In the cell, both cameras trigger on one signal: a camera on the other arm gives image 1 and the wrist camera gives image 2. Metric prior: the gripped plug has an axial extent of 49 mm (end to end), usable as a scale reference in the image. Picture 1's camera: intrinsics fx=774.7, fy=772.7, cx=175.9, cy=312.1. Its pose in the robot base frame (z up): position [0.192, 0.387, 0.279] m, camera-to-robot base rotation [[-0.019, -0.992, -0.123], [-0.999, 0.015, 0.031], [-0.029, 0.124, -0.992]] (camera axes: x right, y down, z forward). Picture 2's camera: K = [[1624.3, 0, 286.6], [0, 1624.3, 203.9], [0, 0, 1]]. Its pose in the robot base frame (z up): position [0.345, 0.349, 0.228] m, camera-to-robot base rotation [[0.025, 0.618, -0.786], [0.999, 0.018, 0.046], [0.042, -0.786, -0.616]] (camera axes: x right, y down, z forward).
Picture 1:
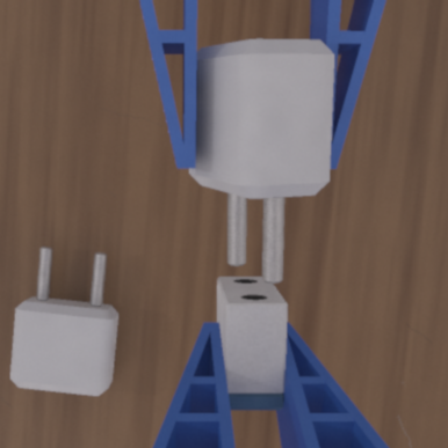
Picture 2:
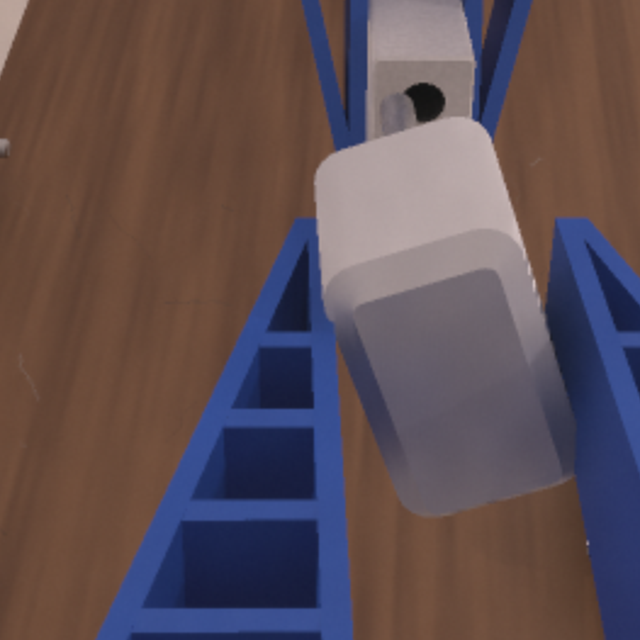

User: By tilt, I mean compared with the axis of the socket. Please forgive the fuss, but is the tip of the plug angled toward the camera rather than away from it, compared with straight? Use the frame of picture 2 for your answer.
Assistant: No

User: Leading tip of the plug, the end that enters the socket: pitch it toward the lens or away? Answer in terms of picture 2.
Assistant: Toward the lens

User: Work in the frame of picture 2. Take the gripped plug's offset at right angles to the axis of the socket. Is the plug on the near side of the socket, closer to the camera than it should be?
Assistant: Yes

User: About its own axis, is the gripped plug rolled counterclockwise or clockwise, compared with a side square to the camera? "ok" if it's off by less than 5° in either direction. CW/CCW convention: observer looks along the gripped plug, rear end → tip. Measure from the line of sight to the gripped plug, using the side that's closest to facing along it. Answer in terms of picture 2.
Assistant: Counterclockwise

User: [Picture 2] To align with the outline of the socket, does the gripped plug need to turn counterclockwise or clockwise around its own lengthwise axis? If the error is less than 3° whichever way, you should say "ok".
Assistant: Clockwise

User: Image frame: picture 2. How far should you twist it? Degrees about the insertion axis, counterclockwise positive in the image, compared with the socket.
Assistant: -19

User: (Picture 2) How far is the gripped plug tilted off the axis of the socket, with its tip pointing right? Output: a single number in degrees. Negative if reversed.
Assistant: -1

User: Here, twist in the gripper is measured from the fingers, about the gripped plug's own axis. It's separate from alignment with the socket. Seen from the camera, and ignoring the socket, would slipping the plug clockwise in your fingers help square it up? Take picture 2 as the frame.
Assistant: Yes

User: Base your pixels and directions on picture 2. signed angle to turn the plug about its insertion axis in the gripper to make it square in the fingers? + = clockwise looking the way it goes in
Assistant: +19°

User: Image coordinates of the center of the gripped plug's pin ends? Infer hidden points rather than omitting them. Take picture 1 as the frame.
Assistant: (253, 272)

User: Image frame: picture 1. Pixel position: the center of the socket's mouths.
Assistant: (249, 288)

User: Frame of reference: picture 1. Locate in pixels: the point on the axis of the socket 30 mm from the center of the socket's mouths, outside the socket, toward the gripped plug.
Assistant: (252, 155)

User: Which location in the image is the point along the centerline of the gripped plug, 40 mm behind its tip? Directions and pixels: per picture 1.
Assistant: (256, 88)

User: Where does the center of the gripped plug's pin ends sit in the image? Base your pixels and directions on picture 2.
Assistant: (417, 169)

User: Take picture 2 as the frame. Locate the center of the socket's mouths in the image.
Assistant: (419, 166)

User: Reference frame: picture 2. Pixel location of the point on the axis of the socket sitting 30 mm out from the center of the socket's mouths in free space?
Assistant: (438, 299)

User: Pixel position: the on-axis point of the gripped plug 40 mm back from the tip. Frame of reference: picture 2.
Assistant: (451, 347)

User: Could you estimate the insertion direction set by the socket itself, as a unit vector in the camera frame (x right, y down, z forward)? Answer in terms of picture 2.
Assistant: [0.00, -0.53, 0.85]

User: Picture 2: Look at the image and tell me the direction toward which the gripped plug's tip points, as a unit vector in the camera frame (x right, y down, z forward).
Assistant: [-0.02, -0.49, 0.87]

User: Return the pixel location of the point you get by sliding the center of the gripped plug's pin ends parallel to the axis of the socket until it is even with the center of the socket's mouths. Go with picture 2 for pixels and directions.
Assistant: (415, 153)

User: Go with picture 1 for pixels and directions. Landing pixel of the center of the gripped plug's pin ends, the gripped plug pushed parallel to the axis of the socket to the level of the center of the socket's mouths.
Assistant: (253, 290)
